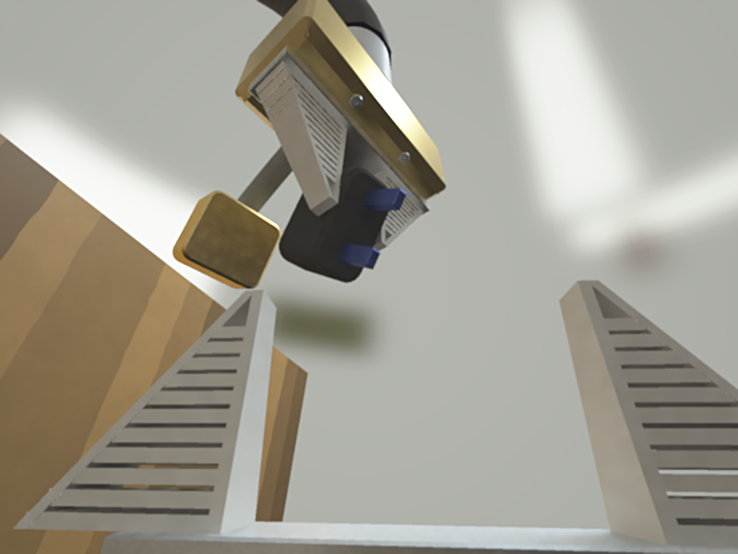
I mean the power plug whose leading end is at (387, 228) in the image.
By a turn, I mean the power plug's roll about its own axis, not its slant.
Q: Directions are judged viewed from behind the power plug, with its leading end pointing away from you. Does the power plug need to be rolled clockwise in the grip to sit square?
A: No
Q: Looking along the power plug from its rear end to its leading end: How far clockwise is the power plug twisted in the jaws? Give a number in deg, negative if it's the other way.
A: 5
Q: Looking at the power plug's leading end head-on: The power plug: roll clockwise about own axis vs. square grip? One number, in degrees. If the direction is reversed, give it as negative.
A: -5
